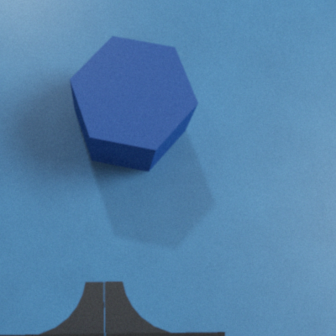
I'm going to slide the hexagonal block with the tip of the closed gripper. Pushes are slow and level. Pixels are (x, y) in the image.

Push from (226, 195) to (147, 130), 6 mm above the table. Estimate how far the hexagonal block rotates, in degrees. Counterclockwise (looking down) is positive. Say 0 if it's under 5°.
0

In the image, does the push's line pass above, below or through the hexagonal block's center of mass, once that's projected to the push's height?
Through it

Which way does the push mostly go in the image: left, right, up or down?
left
